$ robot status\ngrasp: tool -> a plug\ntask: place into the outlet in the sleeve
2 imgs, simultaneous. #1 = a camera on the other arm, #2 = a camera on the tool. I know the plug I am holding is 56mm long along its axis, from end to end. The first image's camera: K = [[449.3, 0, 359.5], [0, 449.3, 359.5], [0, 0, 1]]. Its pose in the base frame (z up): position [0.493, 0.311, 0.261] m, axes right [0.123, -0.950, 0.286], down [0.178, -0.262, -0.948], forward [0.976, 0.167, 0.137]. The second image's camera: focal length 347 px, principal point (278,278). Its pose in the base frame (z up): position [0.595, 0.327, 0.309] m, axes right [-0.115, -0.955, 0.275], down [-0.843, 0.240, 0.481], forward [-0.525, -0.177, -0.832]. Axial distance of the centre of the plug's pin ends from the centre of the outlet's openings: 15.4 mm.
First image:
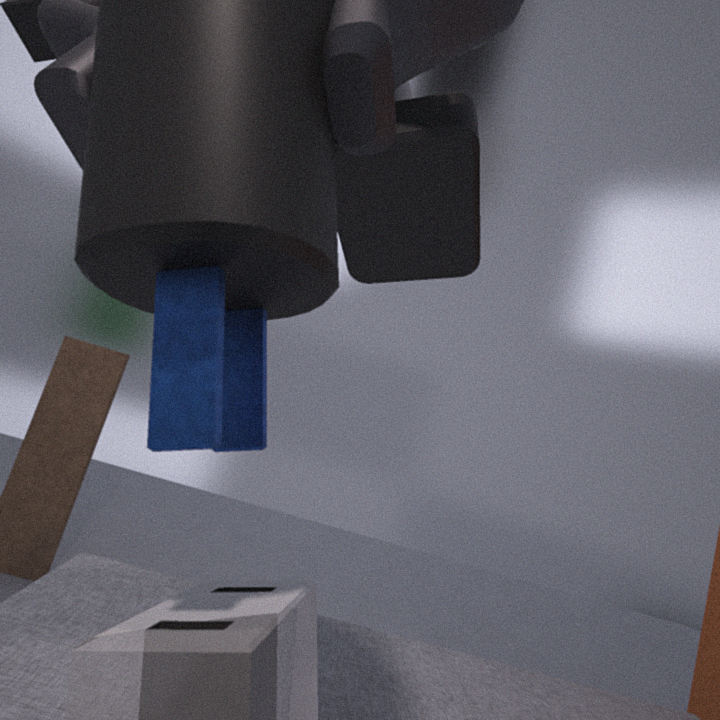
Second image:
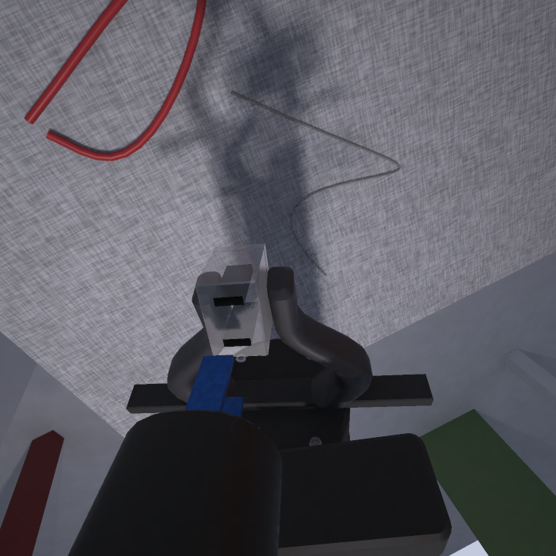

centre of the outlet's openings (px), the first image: (221,605)
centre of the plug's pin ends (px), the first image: (215,450)
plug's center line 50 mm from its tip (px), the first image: (225,48)
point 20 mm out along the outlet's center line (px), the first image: (228,411)
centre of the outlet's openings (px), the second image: (233,322)
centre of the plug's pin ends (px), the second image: (225,378)
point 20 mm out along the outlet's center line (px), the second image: (215,381)
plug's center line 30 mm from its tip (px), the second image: (185,536)
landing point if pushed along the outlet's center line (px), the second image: (236,334)
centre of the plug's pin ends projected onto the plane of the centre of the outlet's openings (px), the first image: (208,616)
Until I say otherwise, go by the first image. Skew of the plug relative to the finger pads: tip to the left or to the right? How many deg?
right, 0.1°
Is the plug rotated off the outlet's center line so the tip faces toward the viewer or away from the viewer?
away
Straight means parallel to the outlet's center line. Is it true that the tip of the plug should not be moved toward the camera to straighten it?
No
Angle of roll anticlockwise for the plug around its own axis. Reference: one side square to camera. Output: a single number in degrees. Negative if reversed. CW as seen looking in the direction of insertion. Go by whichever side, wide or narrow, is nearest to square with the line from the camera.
-24.7
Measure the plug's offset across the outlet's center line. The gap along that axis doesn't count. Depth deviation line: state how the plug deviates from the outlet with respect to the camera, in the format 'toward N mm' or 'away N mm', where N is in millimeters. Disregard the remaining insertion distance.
toward 3.5 mm
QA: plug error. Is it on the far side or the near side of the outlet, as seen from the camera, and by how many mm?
Near side, 3.5 mm
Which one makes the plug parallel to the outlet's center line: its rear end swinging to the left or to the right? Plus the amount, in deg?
right, 1.1°
